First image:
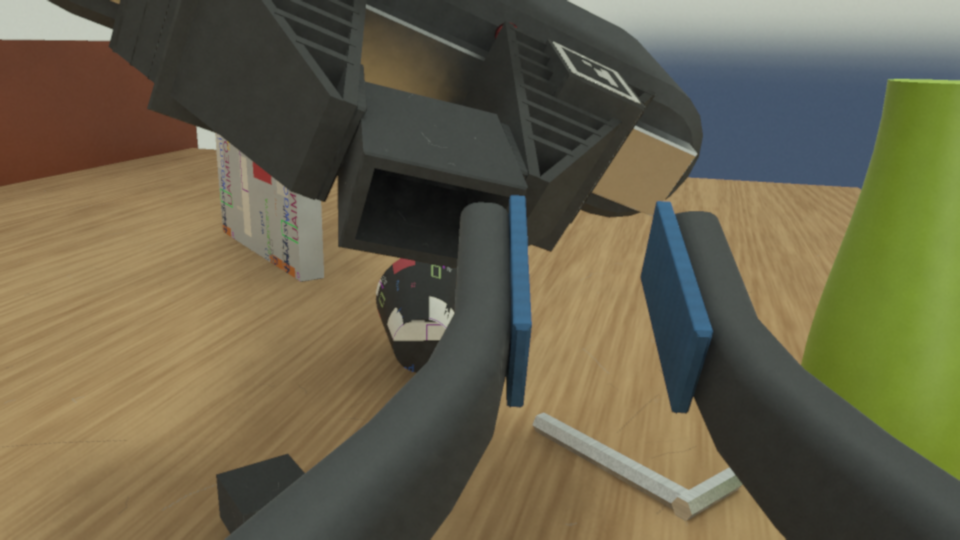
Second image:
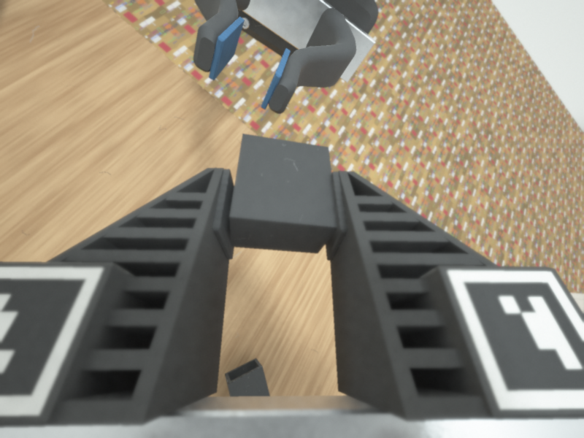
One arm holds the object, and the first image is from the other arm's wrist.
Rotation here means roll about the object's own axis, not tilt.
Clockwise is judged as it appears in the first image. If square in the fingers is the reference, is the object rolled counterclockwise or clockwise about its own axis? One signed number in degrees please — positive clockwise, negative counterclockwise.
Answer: -9
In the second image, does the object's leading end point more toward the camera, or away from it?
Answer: away
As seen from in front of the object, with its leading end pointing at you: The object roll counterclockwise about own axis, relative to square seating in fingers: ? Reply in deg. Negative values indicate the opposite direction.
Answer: +9
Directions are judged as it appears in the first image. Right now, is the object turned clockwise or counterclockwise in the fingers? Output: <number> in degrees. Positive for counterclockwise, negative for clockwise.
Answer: +9
